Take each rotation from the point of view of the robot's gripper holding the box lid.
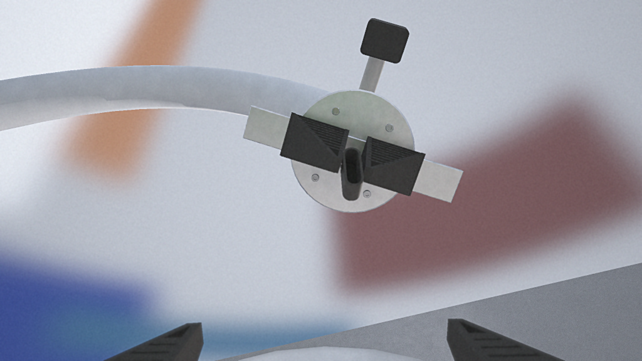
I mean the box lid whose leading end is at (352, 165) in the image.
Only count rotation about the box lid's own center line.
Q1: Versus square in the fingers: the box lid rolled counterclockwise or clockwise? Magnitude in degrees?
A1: clockwise, 19°
